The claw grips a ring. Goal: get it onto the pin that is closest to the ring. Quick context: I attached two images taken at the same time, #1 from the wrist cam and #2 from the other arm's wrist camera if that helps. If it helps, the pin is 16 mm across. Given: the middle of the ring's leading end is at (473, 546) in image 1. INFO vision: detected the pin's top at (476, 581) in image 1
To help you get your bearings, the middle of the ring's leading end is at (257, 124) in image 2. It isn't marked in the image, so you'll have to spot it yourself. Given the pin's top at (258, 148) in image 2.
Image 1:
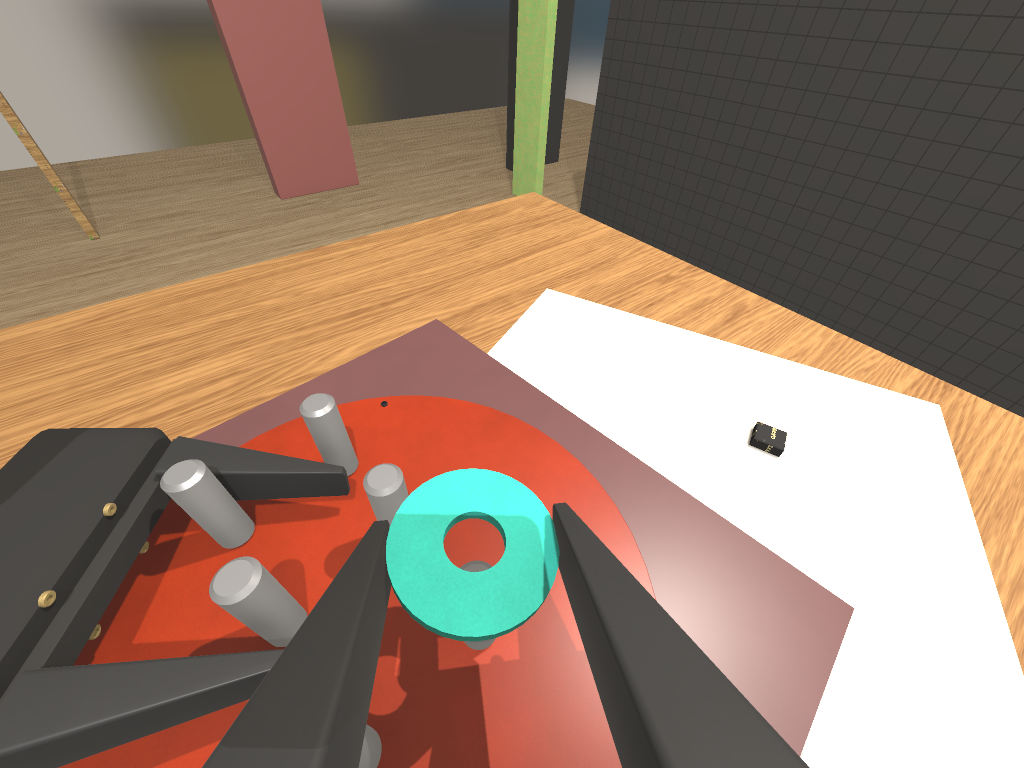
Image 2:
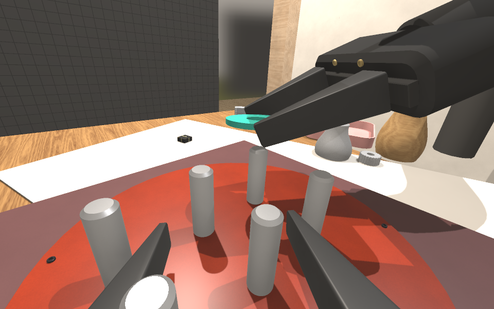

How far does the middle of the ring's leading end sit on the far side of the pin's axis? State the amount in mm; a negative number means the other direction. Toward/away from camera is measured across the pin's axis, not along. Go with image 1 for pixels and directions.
+2.4
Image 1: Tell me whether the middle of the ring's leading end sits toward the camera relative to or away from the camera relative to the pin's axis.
Away
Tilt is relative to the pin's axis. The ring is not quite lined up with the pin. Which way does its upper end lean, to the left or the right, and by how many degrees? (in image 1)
To the right, 6°
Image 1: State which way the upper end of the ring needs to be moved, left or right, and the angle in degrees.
Left, 6 degrees
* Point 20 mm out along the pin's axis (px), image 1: (474, 556)
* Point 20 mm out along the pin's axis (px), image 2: (260, 125)
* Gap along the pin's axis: 21.1 mm
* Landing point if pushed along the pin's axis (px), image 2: (255, 148)
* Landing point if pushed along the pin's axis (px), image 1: (475, 574)
